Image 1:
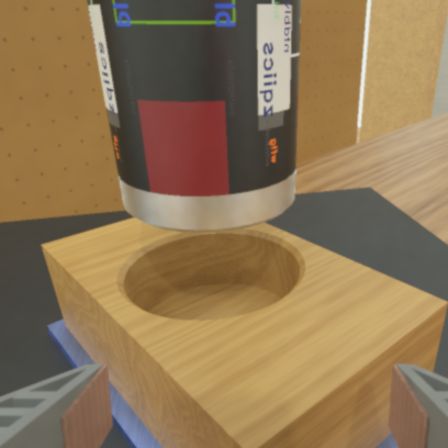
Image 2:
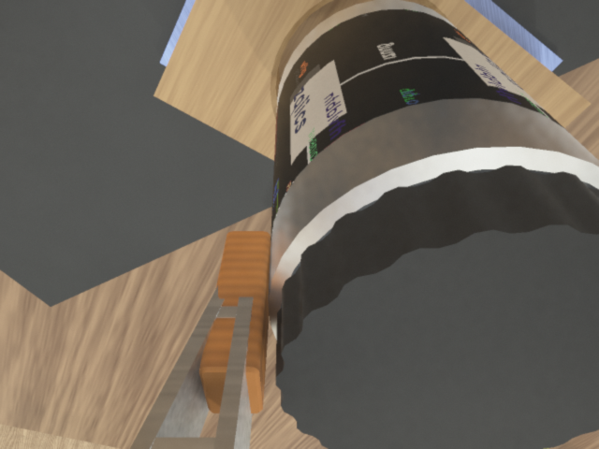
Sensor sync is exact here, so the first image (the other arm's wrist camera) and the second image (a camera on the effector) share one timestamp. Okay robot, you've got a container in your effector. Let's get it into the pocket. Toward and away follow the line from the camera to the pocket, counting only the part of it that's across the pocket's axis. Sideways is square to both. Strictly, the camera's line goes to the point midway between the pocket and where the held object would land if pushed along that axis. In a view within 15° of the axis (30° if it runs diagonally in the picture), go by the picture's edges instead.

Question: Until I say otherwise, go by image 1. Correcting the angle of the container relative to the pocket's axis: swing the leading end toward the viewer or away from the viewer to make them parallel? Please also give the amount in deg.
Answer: 1° toward

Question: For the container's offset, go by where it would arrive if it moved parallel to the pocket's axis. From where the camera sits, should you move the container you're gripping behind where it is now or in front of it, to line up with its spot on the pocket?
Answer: In front

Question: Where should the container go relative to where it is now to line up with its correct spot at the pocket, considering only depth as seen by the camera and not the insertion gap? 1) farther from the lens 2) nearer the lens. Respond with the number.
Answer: 2

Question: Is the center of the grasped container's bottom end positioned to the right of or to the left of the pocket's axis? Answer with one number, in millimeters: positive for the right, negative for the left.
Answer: 2

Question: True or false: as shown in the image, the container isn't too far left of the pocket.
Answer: True
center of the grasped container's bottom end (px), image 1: [211, 198]
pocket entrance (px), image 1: [213, 265]
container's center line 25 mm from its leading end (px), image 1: [206, 131]
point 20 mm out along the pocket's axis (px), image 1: [208, 218]
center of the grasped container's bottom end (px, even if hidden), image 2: [374, 105]
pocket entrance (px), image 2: [366, 92]
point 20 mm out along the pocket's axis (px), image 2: [373, 115]
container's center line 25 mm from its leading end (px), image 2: [388, 142]
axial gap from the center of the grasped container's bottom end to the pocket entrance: 25 mm
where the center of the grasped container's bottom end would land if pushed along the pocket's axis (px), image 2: [365, 77]
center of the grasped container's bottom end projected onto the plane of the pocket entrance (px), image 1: [216, 258]

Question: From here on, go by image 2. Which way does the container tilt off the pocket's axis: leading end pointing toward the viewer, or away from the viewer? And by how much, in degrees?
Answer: 1° toward
